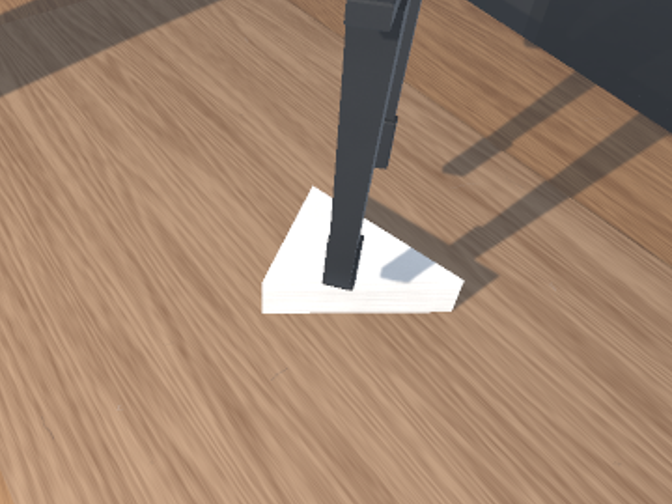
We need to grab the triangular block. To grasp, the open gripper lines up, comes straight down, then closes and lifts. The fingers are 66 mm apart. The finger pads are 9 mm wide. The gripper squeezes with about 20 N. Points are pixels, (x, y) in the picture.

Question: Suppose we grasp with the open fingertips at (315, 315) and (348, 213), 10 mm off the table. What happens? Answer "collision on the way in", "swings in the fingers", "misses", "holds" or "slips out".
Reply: holds
